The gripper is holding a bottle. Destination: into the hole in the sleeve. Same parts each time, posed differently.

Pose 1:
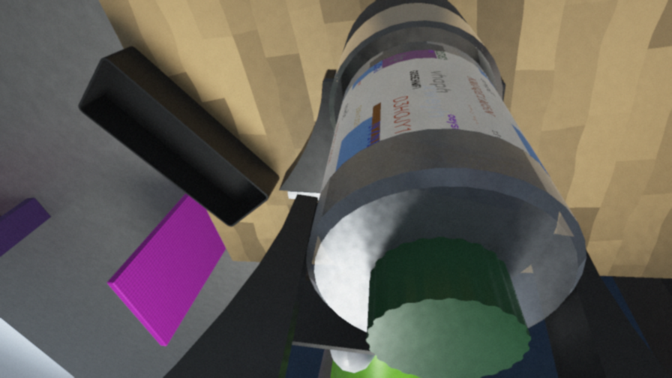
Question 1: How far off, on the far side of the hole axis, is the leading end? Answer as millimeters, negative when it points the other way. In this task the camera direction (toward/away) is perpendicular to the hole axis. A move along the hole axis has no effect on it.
-2.9
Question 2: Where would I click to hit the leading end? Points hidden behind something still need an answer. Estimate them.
(414, 115)
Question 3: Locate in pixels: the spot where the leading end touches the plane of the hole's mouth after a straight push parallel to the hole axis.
(412, 103)
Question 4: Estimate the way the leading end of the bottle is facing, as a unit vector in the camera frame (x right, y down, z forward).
[0.12, -0.61, 0.78]

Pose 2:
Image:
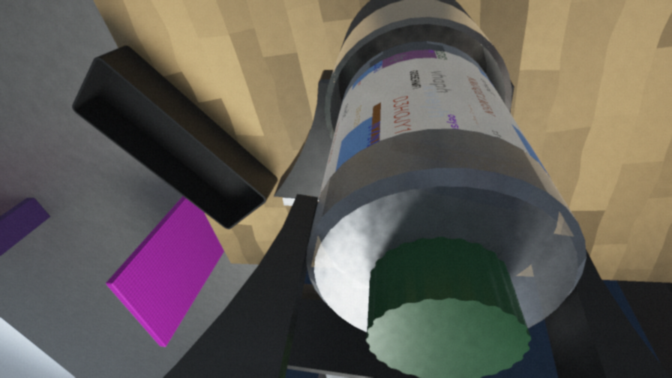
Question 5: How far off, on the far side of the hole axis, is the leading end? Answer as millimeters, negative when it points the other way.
0.0
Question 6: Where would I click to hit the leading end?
(414, 115)
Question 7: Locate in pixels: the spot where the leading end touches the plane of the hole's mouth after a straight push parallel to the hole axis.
(413, 114)
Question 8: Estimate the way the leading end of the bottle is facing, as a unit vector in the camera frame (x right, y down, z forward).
[0.12, -0.61, 0.78]

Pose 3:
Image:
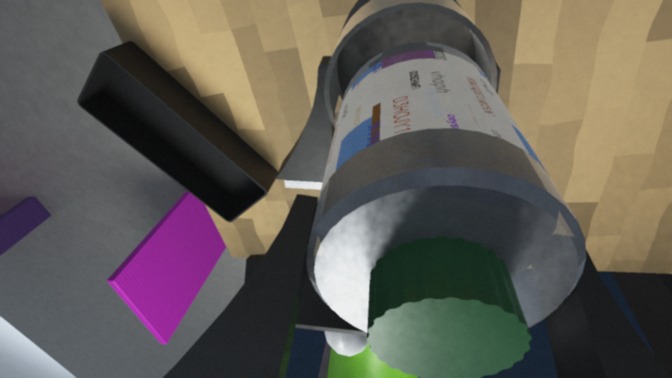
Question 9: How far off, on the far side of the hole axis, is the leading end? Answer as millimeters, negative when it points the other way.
+2.3
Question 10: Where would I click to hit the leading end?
(413, 116)
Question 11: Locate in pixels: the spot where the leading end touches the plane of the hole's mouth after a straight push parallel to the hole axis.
(411, 100)
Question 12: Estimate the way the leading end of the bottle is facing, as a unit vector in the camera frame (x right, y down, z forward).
[0.12, -0.61, 0.79]

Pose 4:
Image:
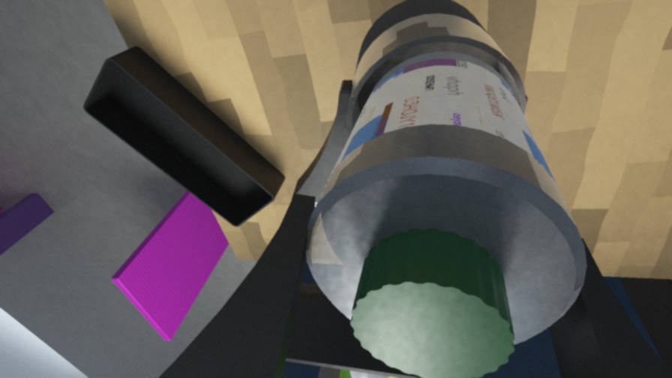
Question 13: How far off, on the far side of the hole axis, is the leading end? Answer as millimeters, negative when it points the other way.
-2.6
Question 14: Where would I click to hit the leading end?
(435, 125)
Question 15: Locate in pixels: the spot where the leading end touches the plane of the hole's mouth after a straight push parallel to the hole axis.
(434, 118)
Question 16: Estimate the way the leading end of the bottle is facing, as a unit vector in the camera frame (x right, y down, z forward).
[0.25, -0.55, 0.80]

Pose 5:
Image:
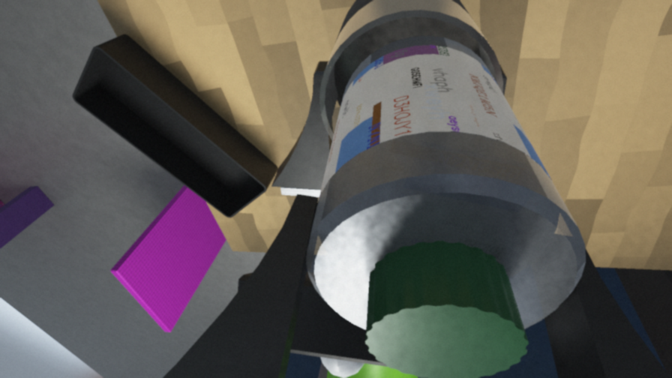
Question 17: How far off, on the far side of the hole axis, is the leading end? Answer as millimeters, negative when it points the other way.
0.0
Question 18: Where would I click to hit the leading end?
(415, 110)
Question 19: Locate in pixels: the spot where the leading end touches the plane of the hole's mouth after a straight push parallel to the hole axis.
(414, 105)
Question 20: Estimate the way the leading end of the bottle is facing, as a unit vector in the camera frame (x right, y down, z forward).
[0.12, -0.64, 0.76]

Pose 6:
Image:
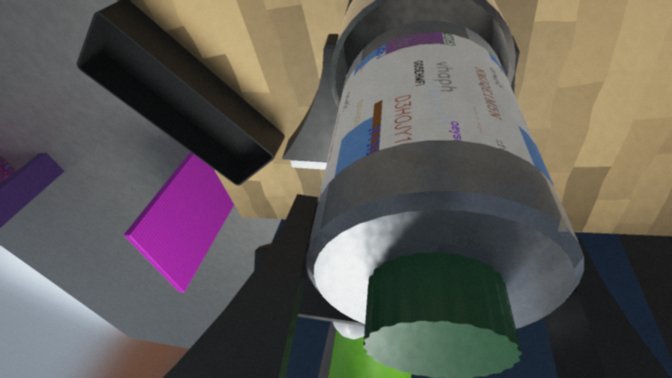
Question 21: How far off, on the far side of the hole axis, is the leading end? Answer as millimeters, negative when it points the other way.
-0.2
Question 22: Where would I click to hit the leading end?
(419, 97)
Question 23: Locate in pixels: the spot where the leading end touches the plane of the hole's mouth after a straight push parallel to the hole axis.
(418, 81)
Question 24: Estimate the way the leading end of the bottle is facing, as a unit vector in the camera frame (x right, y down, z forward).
[0.13, -0.71, 0.70]

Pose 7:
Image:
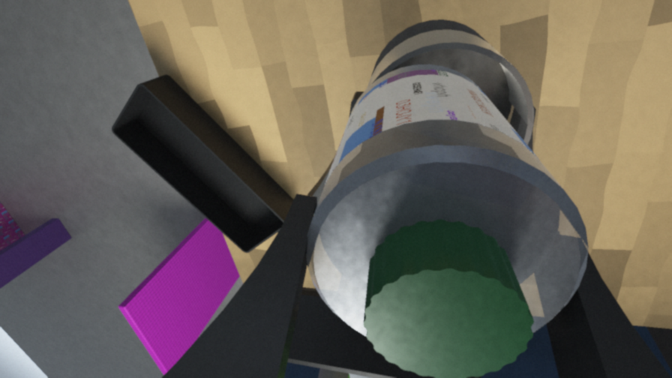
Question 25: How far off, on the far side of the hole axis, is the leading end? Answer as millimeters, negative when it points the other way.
-2.8
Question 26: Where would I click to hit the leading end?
(417, 136)
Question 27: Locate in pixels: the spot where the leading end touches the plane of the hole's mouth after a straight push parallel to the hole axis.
(417, 128)
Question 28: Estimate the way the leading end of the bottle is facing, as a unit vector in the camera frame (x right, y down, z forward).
[0.15, -0.49, 0.86]

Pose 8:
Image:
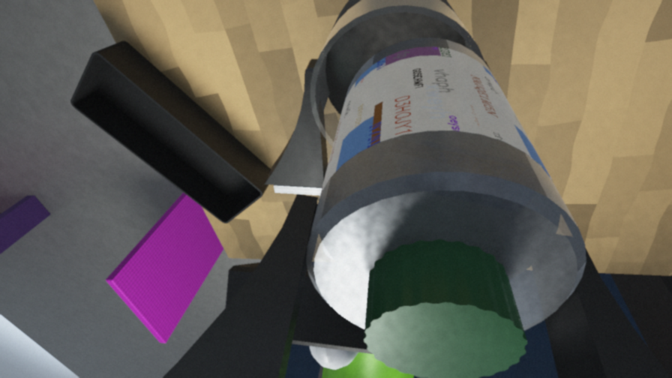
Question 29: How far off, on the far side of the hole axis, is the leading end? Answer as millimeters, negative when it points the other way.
+2.0
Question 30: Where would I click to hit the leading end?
(417, 112)
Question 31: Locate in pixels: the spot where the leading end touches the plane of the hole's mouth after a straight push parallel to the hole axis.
(416, 102)
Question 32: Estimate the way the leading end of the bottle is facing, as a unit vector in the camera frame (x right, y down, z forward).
[0.14, -0.63, 0.77]
